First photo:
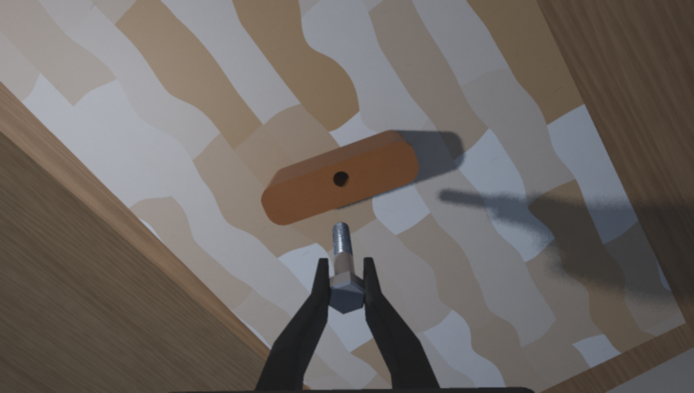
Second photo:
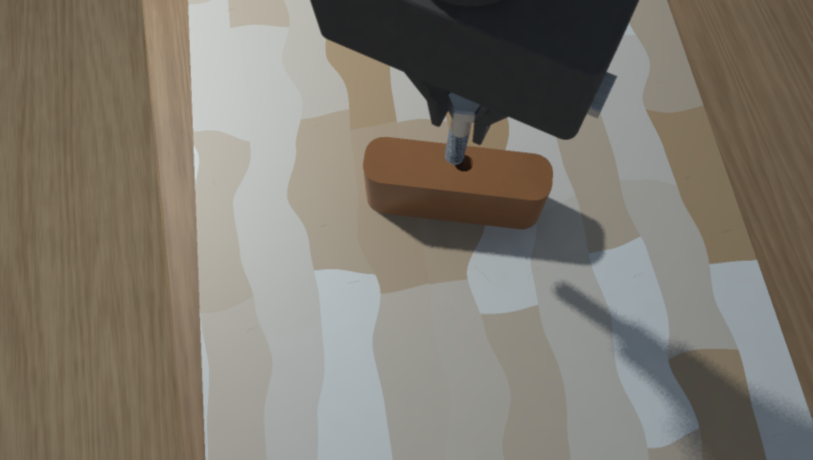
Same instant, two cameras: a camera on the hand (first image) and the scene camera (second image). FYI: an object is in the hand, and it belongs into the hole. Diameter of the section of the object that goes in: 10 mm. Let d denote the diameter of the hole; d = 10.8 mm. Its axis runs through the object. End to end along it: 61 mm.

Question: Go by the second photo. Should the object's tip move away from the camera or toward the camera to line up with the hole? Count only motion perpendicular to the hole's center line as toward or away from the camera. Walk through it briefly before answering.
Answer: The second photo: tip at [454, 155], hole at [463, 163]
The first photo: tip at [340, 229], hole at [341, 179]
Let g be the gap along the axis, d the offset away from the second photo's camera, and s the offset to the right in the second photo
s ≈ -5.6 mm
In the second photo it looks 2.9 mm out along the axis: 0.46 g + 0.89 d + 0.01 s = 2.9
In the first photo it looks 28.6 mm out along the axis: 0.3 g - 0.9 d - 0.32 s = 28.6
Solving: g = 38.9 mm, d = -16.8 mm
=> Away
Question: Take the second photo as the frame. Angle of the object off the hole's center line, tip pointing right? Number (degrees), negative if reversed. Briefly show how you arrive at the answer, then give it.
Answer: Tip at [454, 155]
50 mm back along its center line: [464, 109]
If it were straight, that would be at [461, 103]
The difference has a component of 3.4 px right
At about 2.26 px/mm, that's 3.4 / 2.26 = 1.5 mm
Its rear end leans asin(1.5 / 50) = 2° that way, so its tip points left
=> -2
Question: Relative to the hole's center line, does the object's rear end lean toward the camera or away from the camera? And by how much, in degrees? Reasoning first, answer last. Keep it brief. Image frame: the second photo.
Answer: If it were straight, the object would be seen about 28° from end-on
It's seen about 25° from end-on
Its rear end leans 28 - 25 = 3° toward the camera, so its tip points away from the camera
=> Toward, 3°
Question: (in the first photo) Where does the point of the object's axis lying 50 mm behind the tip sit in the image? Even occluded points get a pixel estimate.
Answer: [345, 282]
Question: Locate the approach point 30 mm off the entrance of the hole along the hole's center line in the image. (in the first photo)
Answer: [340, 194]
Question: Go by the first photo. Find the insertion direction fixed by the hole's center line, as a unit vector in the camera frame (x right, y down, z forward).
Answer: [-0.01, -0.35, 0.94]
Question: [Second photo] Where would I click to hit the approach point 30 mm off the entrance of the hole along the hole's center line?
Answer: [468, 137]
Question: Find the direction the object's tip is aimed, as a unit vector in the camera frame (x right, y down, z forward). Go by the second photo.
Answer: [-0.02, 0.31, 0.95]
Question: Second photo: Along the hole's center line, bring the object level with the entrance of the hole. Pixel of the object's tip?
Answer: [449, 188]
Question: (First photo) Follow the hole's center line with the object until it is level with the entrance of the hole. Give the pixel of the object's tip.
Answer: [341, 204]
